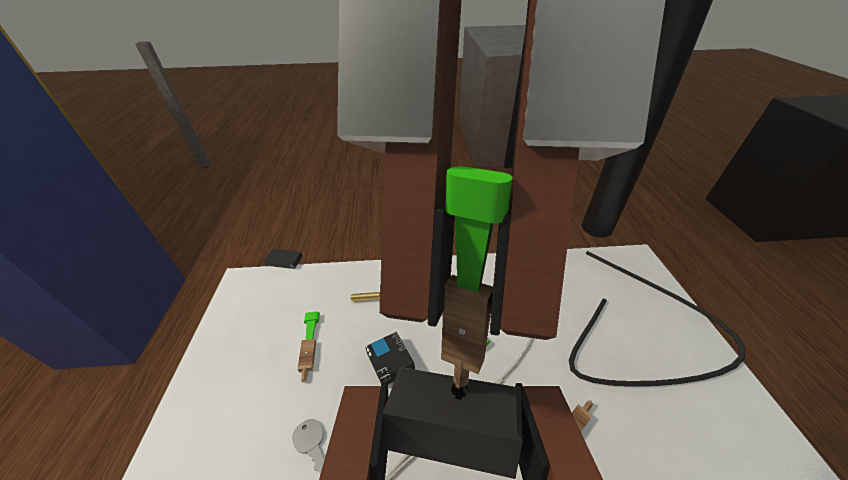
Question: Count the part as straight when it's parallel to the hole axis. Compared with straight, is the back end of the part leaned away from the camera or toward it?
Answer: Toward the camera
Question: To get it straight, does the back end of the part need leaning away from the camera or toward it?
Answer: Away from the camera
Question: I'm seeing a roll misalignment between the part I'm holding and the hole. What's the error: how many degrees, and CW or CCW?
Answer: 14° CW
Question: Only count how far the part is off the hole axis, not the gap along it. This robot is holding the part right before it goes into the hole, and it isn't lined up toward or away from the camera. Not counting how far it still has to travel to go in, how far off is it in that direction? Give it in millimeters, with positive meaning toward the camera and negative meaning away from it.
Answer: -1.6 mm
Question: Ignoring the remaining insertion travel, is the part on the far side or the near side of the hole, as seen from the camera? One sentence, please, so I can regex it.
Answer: It is on the far side.
